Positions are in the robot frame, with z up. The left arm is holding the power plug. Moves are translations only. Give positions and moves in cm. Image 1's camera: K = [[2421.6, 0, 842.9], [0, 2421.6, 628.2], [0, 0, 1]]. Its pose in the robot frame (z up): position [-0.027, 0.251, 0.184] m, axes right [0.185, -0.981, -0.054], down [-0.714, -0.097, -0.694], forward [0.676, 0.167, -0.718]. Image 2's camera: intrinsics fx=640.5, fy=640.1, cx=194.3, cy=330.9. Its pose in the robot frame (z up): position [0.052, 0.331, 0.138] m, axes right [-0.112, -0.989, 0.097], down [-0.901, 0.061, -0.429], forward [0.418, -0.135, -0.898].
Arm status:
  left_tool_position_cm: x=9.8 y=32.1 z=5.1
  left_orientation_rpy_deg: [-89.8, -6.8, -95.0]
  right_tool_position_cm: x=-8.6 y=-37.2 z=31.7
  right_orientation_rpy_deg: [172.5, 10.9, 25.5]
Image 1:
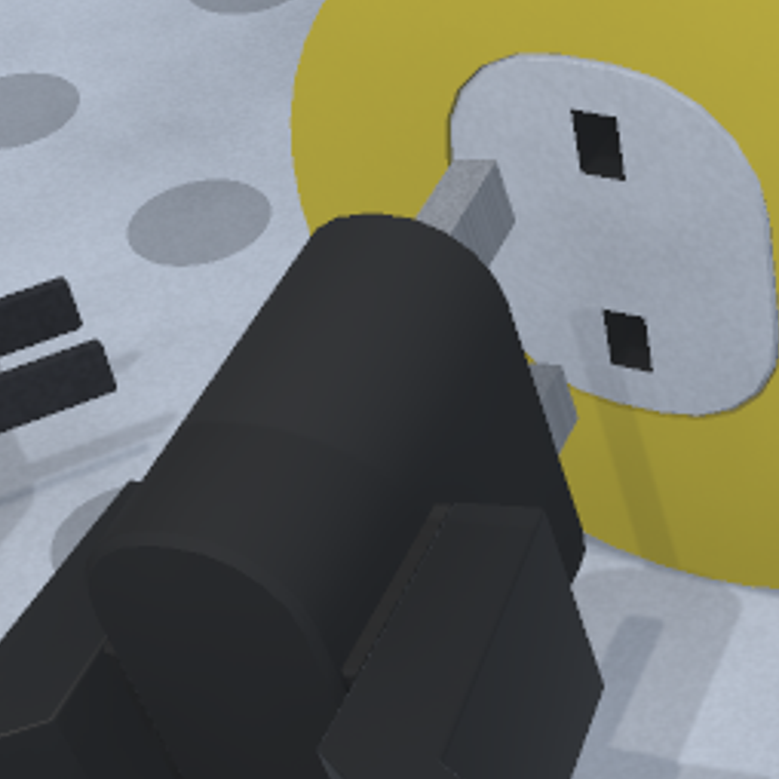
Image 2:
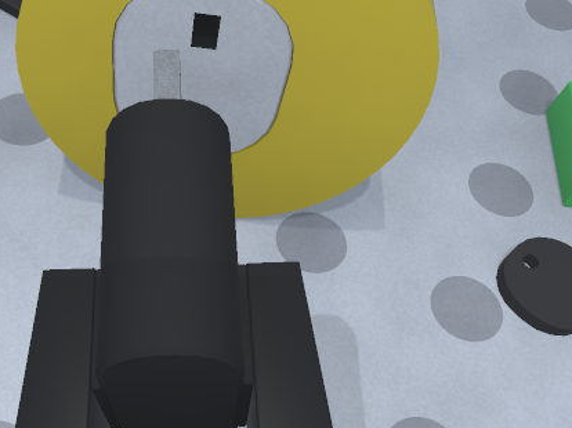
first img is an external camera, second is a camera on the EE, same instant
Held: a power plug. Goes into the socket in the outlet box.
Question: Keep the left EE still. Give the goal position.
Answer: x=9.8 y=32.1 z=5.1

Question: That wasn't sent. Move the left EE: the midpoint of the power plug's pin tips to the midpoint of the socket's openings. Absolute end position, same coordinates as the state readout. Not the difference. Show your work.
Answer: Now at x=9.8 y=32.1 z=5.1
Move by x=0.9 y=-0.6 z=-0.1
x: 9.8 + 0.9 = 10.7
y: 32.1 - 0.6 = 31.5
z: 5.1 - 0.1 = 5.0
=> x=10.7 y=31.5 z=5.0

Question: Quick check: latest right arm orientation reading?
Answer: [172.5, 10.9, 25.5]
